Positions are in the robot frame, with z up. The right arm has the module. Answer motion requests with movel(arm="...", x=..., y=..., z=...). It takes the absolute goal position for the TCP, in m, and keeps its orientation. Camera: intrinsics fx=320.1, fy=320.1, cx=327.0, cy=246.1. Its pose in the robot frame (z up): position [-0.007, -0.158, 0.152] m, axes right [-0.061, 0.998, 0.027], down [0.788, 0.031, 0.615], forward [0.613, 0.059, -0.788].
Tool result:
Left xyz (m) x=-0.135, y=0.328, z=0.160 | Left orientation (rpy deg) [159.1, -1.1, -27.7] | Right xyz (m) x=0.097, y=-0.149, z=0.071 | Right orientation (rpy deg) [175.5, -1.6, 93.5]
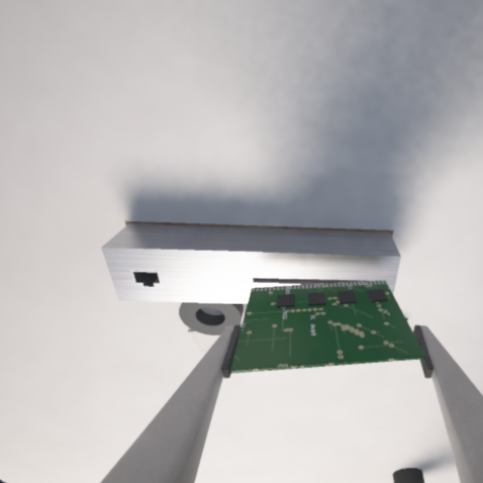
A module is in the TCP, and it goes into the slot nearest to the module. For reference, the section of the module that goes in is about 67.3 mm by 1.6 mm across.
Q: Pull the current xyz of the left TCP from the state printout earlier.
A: x=-0.135, y=0.328, z=0.160

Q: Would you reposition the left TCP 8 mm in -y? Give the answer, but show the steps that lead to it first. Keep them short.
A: Now at x=-0.135, y=0.328, z=0.160
Move by x=0.000, y=-0.008, z=0.000
x: -0.135 + 0.000 = -0.135
y: 0.328 - 0.008 = 0.320
z: 0.160 + 0.000 = 0.160
Final answer: movel(arm="left", x=-0.135, y=0.320, z=0.160)

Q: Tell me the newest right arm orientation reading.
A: [175.5, -1.6, 93.5]

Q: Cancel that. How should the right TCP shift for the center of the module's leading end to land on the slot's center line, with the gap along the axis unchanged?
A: movel(arm="right", x=0.101, y=-0.149, z=0.072)
